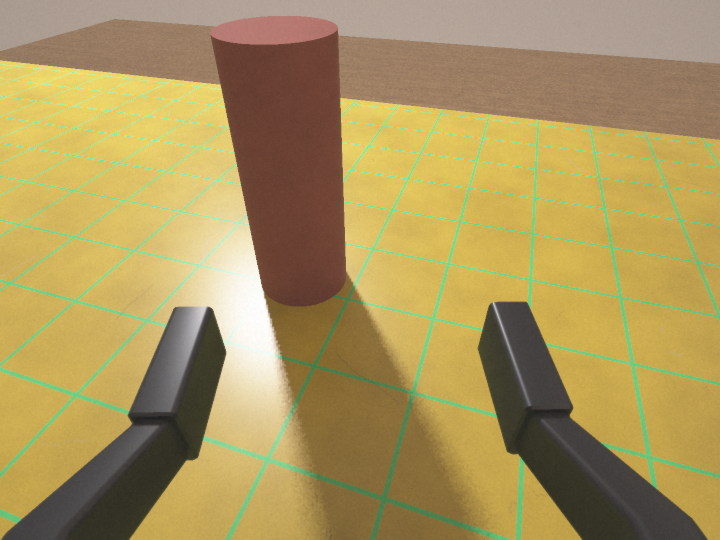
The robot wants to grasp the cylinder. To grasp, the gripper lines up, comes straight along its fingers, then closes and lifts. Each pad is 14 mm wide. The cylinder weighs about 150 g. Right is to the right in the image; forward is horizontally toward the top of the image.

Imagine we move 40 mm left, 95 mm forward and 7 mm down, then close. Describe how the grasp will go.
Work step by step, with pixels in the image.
Open fingertips: (182, 168) and (332, 166)
Their height above the table: 63 mm
Way in: a finger hits the cylinder at (331, 159).
Answer: A finger hits the cylinder on the way in.

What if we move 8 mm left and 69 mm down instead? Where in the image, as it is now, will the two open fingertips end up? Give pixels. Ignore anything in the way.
(239, 468) and (422, 464)

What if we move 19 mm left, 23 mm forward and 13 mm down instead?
(186, 303) and (395, 300)
